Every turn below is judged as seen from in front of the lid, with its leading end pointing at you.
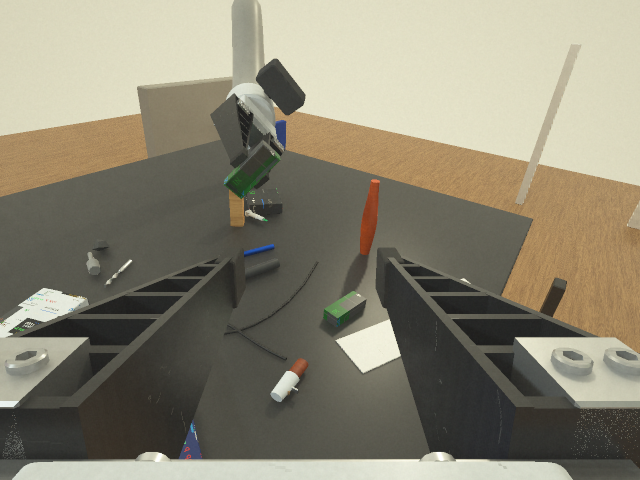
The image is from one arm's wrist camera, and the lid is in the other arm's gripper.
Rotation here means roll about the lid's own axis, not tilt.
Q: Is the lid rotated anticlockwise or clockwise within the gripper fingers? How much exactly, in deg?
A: Anticlockwise, 4.7 degrees
